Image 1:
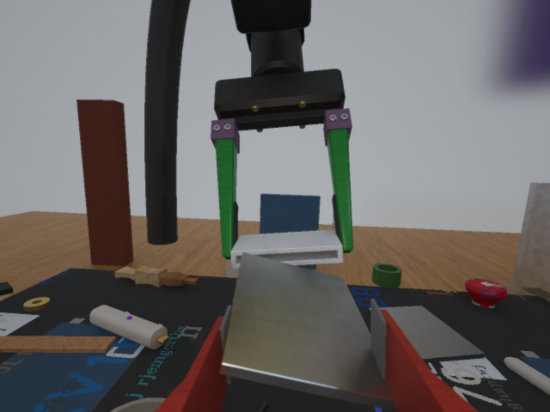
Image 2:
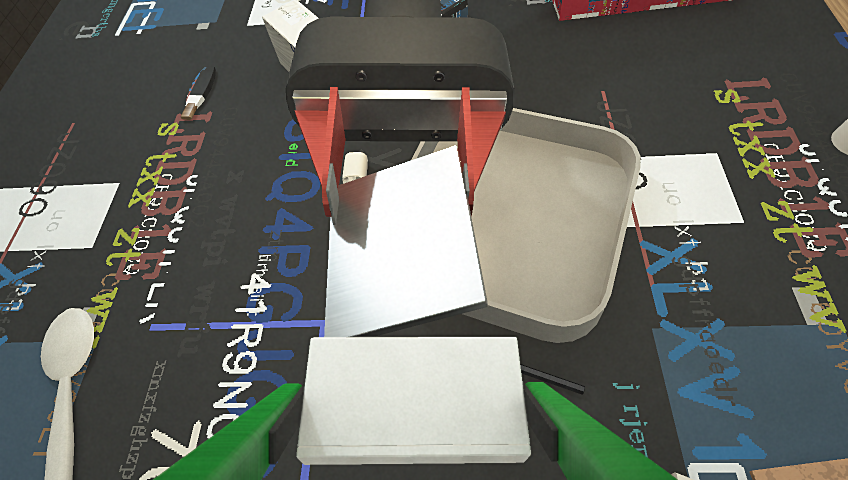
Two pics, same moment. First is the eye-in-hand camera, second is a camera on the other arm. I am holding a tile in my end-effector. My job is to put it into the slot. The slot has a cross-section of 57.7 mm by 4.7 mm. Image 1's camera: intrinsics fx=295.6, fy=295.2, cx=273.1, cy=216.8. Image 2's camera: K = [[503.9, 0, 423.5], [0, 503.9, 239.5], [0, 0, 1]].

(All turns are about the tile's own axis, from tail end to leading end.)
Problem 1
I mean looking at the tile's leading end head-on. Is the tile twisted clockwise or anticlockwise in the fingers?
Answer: Anticlockwise
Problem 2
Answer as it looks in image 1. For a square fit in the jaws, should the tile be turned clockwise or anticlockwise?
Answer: Anticlockwise
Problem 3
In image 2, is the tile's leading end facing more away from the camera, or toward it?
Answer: Toward
